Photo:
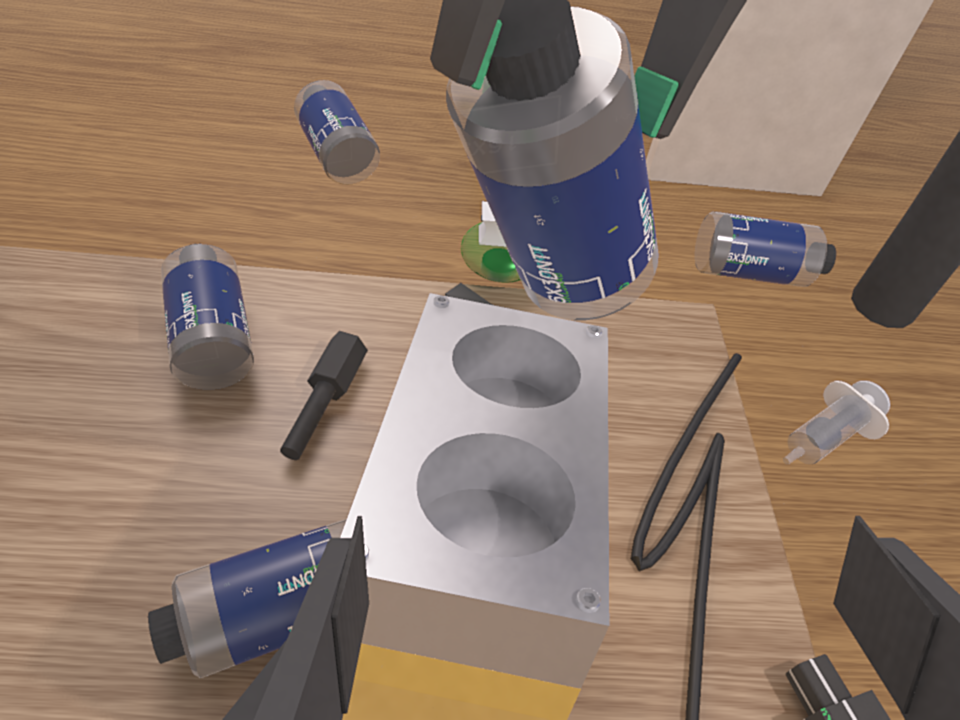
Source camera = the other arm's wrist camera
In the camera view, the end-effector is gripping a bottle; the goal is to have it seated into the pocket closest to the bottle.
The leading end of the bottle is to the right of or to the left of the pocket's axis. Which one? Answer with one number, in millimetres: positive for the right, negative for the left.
15.8

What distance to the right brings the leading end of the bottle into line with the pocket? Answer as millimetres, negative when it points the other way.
-15.8

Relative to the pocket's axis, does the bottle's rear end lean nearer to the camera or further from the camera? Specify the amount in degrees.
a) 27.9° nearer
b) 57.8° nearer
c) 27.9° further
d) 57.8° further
a

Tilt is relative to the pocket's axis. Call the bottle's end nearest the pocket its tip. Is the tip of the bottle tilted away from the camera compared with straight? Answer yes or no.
yes

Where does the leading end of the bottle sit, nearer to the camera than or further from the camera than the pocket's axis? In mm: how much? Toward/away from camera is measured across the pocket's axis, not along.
10.1 mm further

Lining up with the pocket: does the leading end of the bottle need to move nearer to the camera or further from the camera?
Nearer

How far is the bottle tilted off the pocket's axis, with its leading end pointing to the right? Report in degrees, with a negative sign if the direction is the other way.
18.7

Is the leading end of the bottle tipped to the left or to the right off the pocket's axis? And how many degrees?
18.7° right

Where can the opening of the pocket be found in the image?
(516, 363)

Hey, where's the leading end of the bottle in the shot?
(588, 264)

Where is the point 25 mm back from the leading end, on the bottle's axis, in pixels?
(575, 216)

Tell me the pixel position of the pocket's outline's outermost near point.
(504, 405)

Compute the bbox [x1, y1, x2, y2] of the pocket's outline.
[452, 325, 580, 407]

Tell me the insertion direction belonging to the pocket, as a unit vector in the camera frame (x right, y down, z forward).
[-0.14, 0.78, 0.61]

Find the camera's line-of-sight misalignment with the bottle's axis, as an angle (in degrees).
36.7

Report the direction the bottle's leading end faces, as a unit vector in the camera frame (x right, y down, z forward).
[0.29, 0.47, 0.84]

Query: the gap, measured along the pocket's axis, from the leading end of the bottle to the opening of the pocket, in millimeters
39.2

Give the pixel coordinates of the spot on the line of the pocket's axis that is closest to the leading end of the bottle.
(537, 268)

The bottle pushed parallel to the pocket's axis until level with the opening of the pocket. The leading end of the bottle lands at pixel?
(563, 357)
